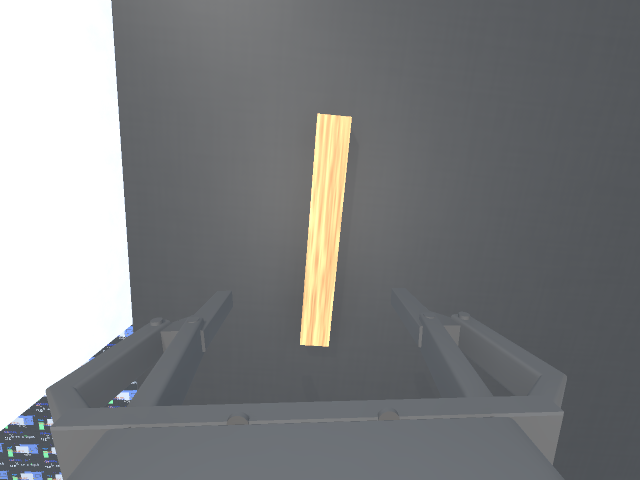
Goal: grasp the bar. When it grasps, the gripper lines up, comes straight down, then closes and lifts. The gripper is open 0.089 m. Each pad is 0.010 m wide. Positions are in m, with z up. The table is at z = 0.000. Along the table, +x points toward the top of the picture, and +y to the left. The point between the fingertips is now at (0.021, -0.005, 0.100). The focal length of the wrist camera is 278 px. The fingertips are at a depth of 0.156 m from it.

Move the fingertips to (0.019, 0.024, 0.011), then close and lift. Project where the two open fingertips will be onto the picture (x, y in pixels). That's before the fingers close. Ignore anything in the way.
(226, 258) and (329, 257)

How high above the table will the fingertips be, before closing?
0.011 m

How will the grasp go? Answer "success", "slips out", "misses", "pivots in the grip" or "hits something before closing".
hits something before closing
